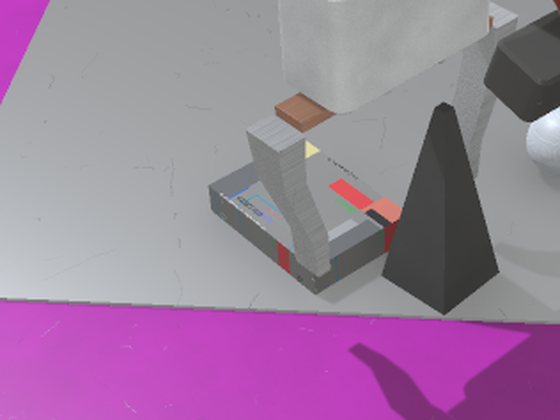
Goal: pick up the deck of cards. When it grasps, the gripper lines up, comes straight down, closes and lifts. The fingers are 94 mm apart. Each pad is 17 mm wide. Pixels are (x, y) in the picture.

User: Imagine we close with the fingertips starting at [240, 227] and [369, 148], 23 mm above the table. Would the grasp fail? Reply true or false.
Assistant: true
